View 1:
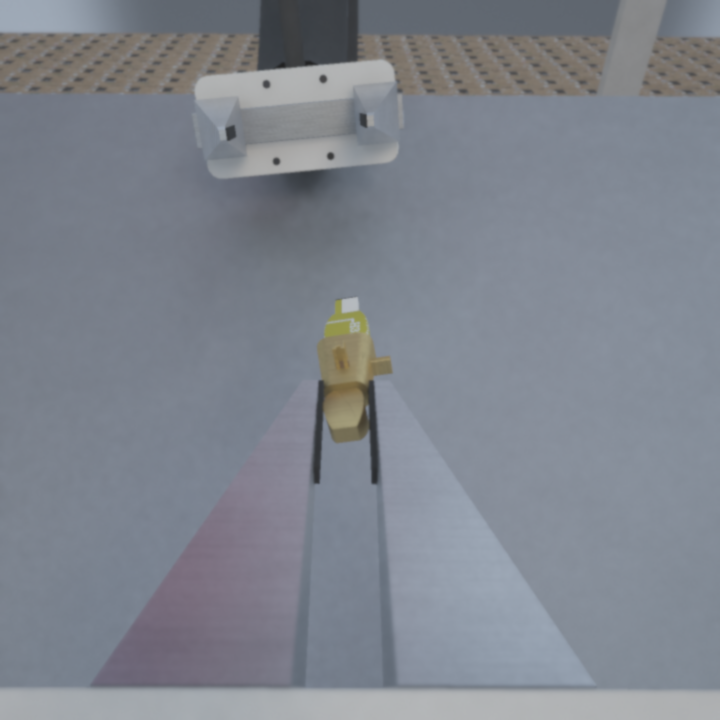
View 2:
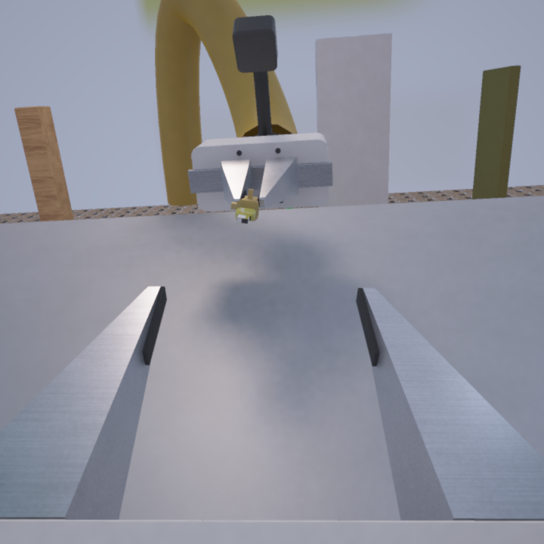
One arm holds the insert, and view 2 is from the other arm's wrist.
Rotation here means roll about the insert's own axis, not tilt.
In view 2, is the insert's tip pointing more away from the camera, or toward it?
toward
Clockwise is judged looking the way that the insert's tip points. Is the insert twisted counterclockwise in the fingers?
yes
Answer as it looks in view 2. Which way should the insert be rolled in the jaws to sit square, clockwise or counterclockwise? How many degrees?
11° counterclockwise
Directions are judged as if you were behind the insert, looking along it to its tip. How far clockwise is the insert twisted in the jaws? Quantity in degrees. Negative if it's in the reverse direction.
-11
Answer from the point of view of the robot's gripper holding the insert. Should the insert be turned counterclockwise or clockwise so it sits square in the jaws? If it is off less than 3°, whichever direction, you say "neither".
clockwise
